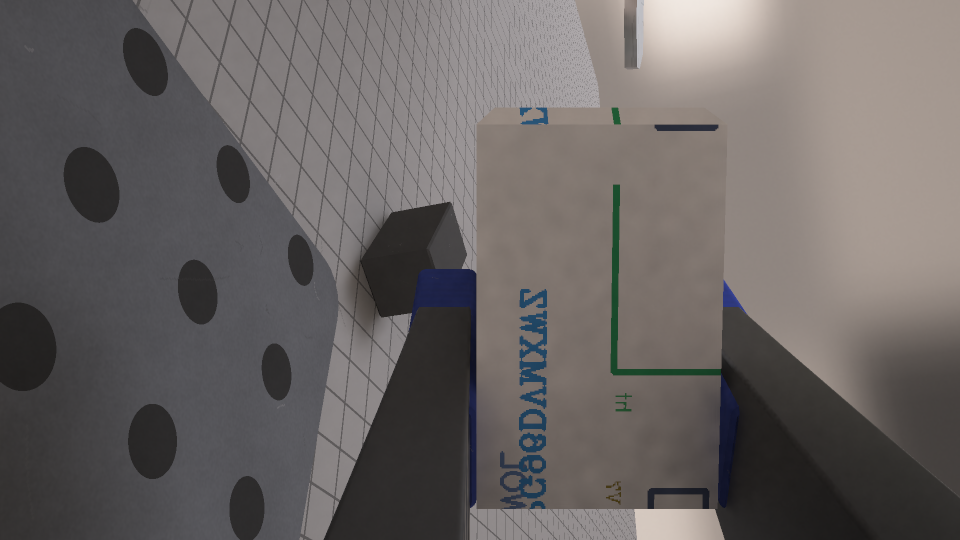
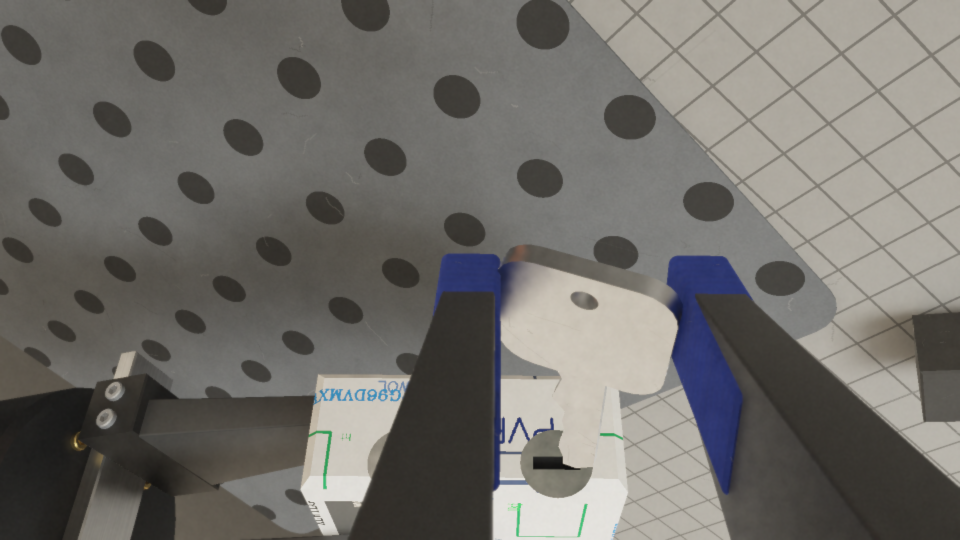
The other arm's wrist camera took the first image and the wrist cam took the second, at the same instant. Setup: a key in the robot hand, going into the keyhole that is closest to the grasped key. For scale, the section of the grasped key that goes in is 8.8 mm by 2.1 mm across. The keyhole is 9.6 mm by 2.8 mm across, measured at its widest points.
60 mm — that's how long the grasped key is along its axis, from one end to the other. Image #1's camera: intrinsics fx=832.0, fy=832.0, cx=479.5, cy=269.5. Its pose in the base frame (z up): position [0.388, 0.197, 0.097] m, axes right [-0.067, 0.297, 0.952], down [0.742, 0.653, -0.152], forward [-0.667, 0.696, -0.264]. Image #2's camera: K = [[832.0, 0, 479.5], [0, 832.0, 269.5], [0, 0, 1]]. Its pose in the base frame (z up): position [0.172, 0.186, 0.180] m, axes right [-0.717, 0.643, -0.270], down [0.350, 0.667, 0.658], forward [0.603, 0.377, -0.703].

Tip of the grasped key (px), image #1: (632, 68)
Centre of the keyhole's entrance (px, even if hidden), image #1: (604, 138)
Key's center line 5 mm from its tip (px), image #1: (632, 38)
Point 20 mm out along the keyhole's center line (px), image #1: (606, 17)
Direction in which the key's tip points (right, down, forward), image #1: [0.01, 0.99, 0.12]
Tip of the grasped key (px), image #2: (571, 460)
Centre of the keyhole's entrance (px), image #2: (556, 463)
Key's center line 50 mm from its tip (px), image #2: (585, 310)
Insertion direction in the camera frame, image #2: [0.02, 0.60, 0.80]
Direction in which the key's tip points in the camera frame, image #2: [0.05, 0.61, 0.79]
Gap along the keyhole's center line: 11.9 mm
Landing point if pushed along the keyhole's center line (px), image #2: (567, 485)
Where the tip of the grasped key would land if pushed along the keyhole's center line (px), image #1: (631, 139)

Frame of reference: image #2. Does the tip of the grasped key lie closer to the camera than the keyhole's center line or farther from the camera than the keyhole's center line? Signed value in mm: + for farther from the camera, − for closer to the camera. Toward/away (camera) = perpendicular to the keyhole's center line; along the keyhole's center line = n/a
-4.3

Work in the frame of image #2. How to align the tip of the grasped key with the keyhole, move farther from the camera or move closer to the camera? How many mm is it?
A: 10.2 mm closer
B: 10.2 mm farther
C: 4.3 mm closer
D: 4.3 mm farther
D

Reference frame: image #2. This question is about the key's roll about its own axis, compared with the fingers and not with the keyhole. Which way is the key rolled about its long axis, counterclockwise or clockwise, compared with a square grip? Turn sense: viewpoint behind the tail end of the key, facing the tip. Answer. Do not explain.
Clockwise

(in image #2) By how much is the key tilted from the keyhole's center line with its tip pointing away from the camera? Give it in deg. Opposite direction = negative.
0

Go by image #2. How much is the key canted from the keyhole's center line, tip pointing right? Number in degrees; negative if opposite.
2

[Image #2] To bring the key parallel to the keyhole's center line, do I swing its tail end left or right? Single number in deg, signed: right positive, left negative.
2

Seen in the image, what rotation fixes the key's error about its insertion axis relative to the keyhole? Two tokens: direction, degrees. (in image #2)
anticlockwise 21
